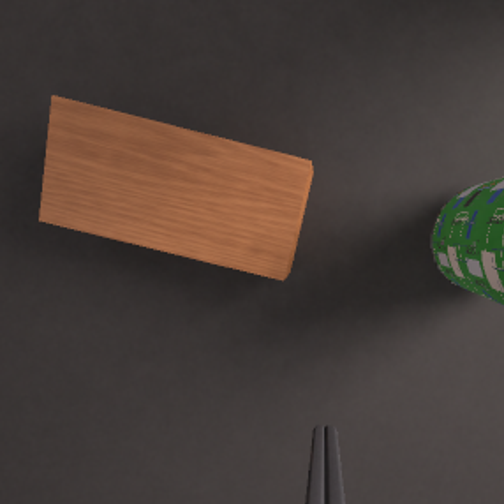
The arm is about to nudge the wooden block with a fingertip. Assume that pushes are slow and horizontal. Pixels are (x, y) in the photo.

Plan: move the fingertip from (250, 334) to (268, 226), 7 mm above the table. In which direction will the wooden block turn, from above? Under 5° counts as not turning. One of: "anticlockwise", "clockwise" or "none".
anticlockwise
